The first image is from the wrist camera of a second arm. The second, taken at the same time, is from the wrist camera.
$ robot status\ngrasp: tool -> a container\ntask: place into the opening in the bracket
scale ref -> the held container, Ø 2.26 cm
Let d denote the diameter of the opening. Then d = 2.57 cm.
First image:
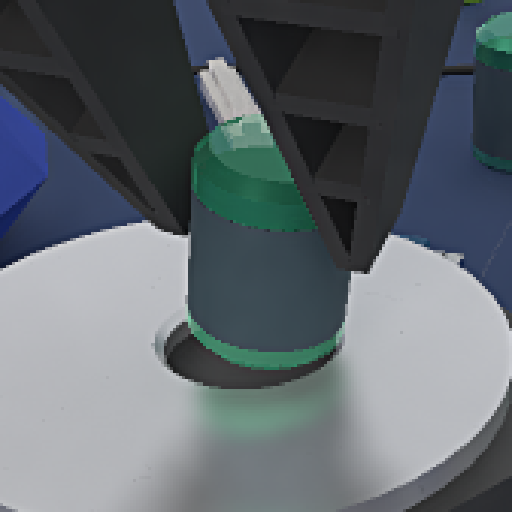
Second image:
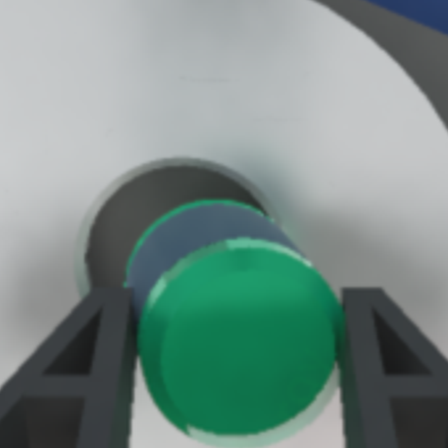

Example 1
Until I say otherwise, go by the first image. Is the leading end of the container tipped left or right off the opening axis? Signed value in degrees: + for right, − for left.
-7
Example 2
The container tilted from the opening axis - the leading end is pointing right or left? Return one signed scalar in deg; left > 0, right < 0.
7
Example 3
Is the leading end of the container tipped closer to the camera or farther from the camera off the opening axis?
farther
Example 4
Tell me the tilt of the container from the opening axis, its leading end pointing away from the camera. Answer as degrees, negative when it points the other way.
4
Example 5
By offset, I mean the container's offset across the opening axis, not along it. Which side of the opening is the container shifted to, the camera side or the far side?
The camera side, 3.6 mm.
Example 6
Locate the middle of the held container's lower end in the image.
[264, 331]
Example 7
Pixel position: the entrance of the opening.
[249, 336]
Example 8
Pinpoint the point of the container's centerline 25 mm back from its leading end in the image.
[278, 175]
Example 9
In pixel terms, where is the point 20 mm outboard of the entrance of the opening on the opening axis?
[239, 212]
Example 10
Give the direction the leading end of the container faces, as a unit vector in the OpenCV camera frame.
[-0.10, 0.73, 0.68]
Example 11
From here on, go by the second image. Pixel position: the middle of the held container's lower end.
[210, 282]
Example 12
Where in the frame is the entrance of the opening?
[182, 263]
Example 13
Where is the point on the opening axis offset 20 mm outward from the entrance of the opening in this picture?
[175, 308]
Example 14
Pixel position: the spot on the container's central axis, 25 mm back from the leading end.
[242, 343]
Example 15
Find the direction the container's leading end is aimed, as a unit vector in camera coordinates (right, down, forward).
[-0.16, -0.19, 0.97]
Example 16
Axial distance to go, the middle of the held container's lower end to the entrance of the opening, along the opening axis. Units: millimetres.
2.8 mm
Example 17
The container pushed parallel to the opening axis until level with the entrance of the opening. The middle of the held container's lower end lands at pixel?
[211, 277]
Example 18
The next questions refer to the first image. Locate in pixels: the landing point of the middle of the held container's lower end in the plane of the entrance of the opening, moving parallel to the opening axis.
[265, 348]
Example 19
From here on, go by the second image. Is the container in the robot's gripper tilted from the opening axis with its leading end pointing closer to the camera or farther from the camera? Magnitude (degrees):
farther, 1 degree
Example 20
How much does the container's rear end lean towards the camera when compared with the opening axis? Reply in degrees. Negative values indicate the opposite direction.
1
